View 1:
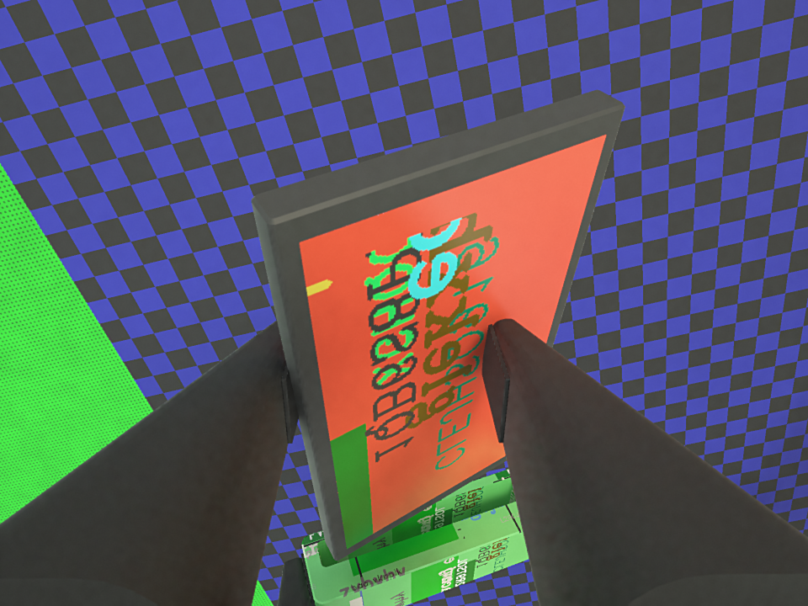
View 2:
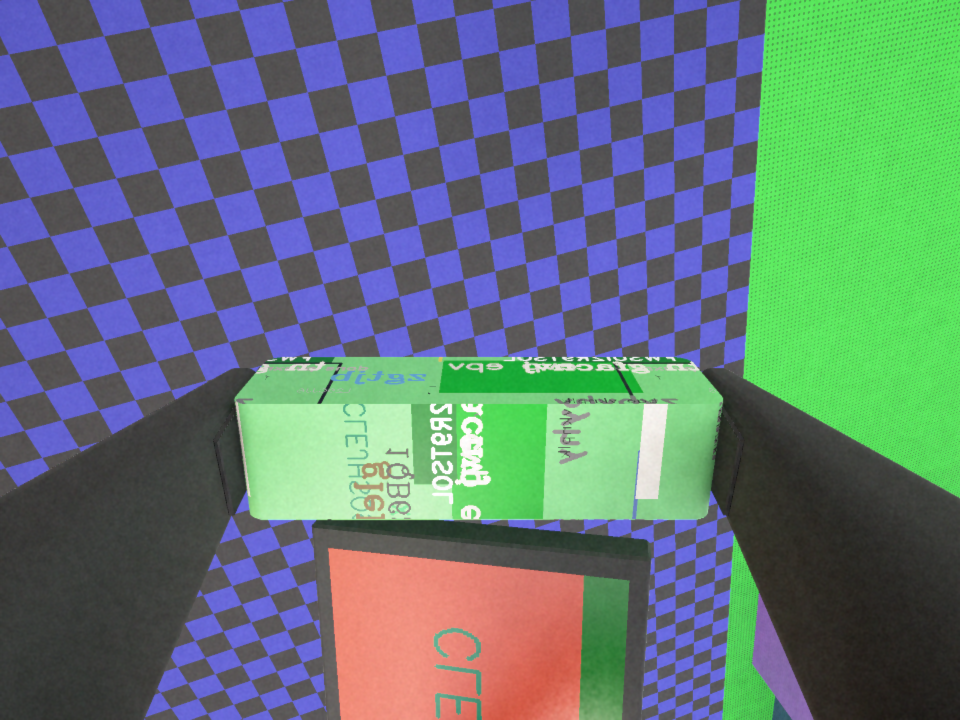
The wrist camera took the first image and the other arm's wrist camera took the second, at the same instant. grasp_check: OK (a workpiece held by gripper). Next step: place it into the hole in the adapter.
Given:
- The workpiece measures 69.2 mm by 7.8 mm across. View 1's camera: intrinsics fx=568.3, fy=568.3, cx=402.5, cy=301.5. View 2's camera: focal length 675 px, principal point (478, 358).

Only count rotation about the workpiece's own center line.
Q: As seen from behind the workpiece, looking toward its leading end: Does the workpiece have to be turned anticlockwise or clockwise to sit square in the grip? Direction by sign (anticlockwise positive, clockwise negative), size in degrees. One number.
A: -31
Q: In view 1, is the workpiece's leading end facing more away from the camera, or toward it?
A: away
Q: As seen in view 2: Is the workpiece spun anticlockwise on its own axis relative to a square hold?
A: no
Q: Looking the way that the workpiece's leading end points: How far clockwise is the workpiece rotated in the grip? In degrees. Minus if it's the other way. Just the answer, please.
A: -31
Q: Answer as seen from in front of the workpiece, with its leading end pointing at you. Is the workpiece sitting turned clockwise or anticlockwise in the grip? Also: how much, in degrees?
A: clockwise, 31 degrees
